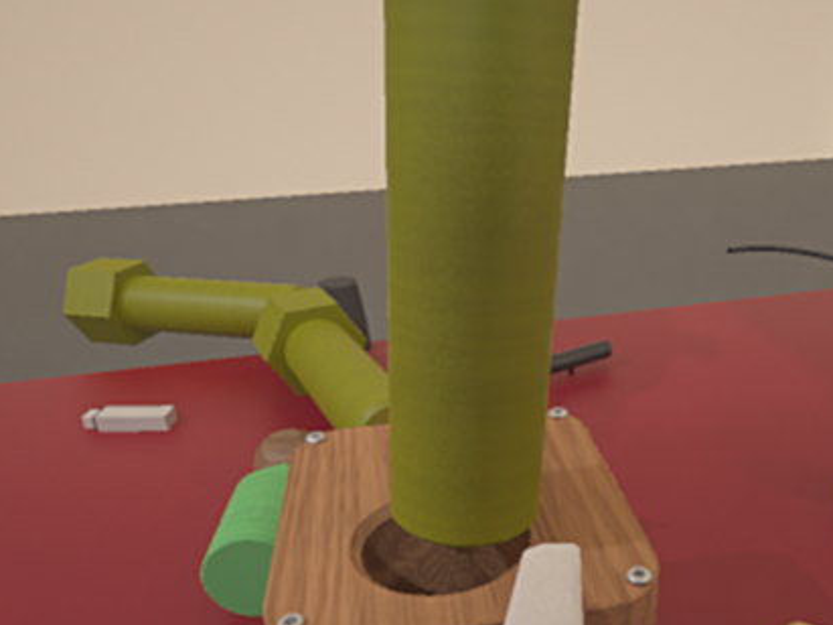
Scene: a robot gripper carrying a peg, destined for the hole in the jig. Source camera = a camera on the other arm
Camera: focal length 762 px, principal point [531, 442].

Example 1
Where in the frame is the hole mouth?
[440, 537]

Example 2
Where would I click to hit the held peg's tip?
[464, 513]

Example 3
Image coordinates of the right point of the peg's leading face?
[527, 513]

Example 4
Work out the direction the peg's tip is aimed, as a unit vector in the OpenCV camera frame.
[-0.06, 0.91, 0.42]

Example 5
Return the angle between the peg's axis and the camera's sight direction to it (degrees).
60 deg

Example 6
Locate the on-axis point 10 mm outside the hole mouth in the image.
[436, 493]

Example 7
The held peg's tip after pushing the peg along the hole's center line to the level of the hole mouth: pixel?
[465, 523]

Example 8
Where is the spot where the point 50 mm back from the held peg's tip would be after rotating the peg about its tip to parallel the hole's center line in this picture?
[446, 263]

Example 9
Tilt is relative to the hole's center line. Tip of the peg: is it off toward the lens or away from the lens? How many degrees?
Toward the lens, 3°

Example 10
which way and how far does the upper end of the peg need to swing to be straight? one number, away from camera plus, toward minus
-3°

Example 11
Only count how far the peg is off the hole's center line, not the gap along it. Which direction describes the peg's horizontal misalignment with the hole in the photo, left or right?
Right

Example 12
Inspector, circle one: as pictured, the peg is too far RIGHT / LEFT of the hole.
Right

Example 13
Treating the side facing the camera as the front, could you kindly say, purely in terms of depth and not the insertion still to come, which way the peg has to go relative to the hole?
Toward the front

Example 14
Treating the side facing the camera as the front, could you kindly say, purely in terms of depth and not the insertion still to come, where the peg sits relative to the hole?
Behind it

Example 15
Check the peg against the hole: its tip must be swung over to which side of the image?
Right

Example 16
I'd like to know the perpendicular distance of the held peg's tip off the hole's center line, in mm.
6.4 mm

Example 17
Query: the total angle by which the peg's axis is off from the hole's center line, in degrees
6 deg
